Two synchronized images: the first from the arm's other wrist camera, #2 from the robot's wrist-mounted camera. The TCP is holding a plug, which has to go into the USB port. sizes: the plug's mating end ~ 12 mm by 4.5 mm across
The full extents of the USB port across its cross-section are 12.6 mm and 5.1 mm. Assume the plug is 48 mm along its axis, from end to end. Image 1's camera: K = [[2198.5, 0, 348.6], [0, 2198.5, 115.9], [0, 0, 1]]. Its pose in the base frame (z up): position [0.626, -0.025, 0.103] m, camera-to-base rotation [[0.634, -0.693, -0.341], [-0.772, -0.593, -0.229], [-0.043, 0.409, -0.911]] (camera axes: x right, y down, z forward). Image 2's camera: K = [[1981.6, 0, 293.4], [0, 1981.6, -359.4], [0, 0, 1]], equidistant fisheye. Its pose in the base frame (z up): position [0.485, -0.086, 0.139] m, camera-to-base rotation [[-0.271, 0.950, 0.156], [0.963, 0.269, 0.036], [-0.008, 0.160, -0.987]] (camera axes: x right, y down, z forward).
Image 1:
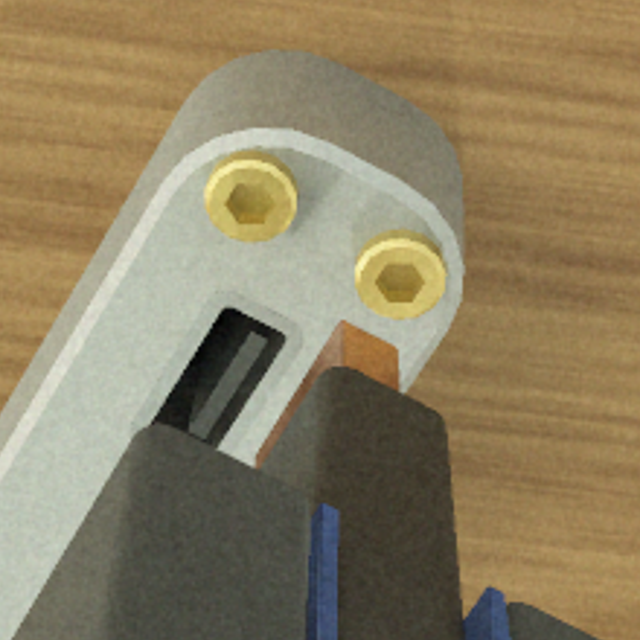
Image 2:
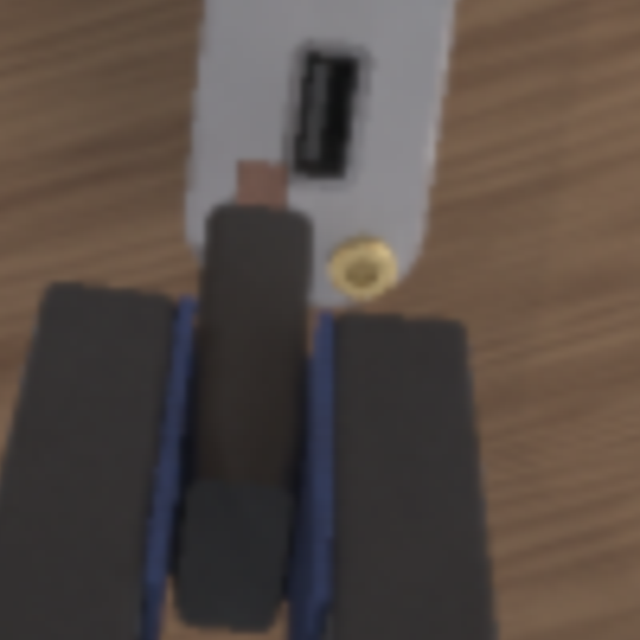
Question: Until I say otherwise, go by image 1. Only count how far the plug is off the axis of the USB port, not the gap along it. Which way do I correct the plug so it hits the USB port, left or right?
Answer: left

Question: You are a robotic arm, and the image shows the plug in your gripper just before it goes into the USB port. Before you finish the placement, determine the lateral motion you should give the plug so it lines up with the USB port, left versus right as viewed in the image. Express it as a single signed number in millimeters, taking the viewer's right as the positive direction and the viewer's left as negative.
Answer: -7.7 mm

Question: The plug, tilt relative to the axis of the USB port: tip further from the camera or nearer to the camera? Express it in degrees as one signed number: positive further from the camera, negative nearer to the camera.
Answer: 4

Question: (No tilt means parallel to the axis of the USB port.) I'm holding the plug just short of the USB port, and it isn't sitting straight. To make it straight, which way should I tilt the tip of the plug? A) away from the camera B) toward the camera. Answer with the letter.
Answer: B

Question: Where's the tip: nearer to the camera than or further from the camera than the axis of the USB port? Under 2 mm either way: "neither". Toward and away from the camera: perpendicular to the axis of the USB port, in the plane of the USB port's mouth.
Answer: Nearer

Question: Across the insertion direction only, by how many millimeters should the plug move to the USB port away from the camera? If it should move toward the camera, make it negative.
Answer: +4.7 mm

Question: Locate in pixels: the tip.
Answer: [326, 402]

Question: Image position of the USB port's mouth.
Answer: [215, 386]

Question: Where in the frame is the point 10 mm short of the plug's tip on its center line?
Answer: [324, 477]

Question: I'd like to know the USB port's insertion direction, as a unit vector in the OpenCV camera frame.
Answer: [0.04, -0.41, 0.91]

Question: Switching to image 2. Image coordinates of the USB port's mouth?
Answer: [325, 117]

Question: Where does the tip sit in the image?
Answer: [257, 217]

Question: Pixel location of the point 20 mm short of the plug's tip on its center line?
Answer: [248, 341]

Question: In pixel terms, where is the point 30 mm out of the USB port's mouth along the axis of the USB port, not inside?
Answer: [328, 265]

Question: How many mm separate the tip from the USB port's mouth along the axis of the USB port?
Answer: 7.7 mm

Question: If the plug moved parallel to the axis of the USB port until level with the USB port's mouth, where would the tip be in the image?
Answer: [259, 181]

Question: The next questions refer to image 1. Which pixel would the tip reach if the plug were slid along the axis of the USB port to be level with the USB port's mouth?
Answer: [331, 344]

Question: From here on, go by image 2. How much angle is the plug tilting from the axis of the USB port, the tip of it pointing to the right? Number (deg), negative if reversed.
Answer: 1
